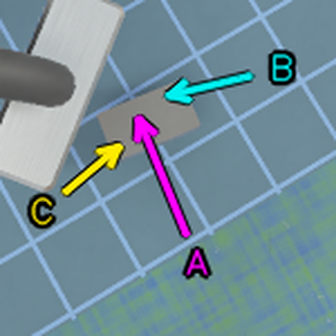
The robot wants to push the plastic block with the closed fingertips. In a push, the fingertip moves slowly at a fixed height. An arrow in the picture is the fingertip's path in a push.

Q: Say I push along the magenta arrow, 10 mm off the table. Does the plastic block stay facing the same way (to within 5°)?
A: No
